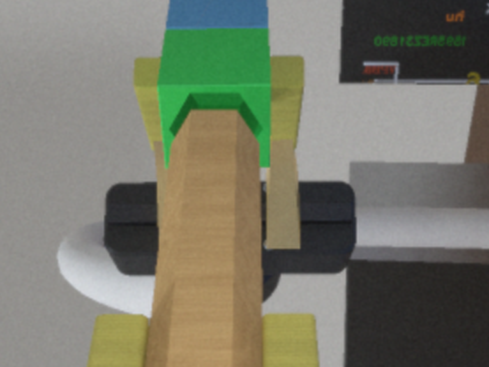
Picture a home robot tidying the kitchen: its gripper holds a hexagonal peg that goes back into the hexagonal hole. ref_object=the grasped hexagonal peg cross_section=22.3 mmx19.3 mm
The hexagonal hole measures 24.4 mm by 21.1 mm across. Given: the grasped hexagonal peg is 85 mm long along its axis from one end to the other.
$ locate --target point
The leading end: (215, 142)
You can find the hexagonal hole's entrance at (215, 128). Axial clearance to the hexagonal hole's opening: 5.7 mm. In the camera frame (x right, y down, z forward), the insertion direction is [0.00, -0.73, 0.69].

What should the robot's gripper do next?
It's lined up and straight, so push it straight in.

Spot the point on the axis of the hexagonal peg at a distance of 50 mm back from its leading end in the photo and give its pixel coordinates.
(208, 280)

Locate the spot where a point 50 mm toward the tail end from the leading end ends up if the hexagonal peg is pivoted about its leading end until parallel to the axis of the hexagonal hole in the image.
(209, 280)

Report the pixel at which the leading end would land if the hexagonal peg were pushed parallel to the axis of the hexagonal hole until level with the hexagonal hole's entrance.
(216, 129)
